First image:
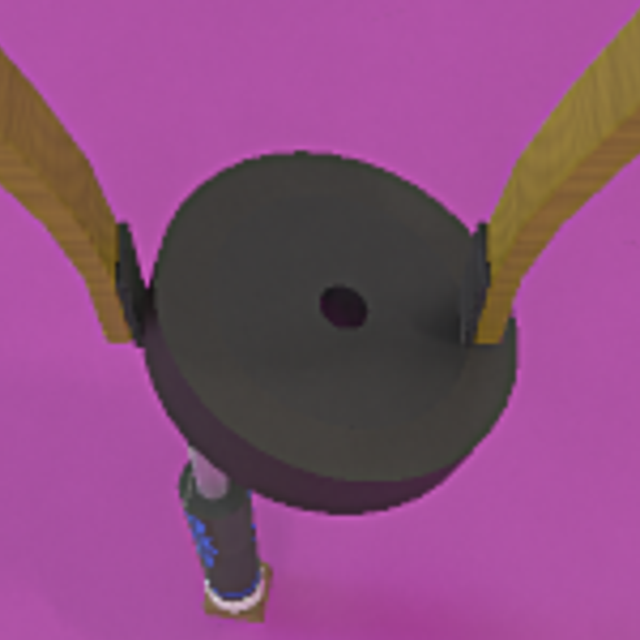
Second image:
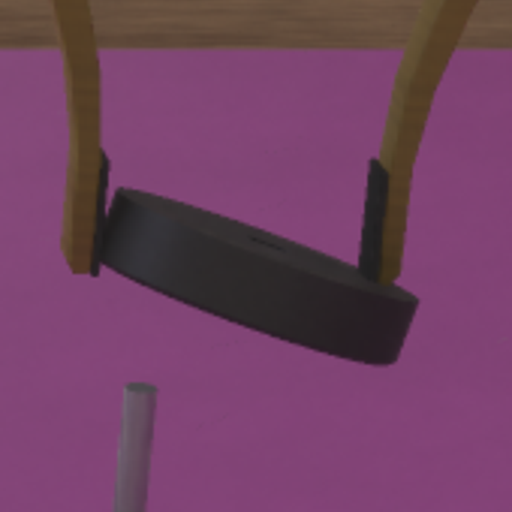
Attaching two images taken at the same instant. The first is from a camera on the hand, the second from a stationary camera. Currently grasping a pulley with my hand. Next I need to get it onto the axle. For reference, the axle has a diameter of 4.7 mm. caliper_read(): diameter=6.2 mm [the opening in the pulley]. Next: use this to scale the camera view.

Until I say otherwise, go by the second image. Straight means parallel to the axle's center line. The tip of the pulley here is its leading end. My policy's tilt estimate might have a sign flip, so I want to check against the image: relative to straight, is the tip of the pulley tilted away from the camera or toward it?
The tip is tilted toward the camera.
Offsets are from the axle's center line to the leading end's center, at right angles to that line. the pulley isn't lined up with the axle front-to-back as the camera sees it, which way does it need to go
forward, toward the camera
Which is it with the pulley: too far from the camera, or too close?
Too far from the camera, 11.0 mm.
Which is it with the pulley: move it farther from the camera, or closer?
Move it closer to the camera, 11.0 mm.
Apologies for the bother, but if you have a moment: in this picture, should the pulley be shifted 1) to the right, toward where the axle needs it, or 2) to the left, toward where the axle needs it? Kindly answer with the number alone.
2
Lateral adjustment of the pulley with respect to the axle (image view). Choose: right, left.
Left
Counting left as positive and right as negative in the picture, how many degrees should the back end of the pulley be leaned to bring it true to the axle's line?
15°
